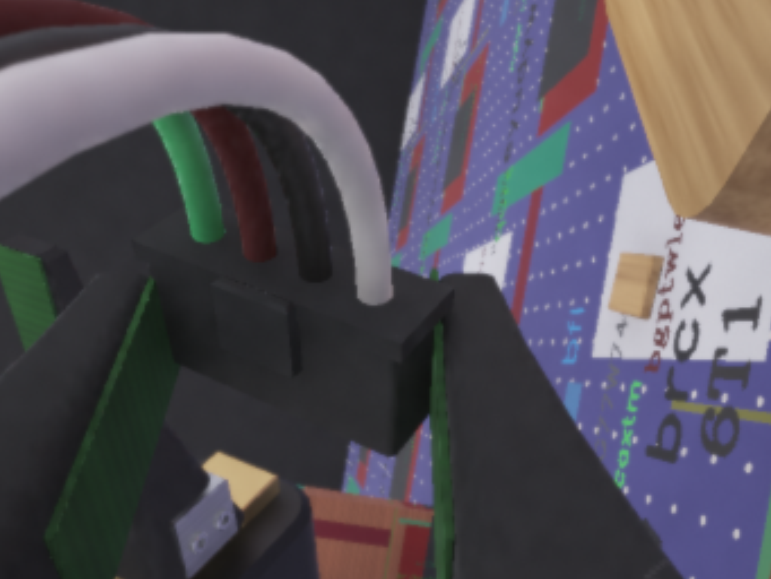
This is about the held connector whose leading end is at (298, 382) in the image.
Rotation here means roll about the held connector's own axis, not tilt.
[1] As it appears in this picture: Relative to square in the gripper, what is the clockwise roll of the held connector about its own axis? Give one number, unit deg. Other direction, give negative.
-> 30.5
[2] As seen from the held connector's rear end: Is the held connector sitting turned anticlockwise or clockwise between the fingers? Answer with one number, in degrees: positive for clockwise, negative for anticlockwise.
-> 30.5
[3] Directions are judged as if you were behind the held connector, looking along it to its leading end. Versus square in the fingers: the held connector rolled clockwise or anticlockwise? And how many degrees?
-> clockwise, 30.5°
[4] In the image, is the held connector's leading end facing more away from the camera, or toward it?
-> away
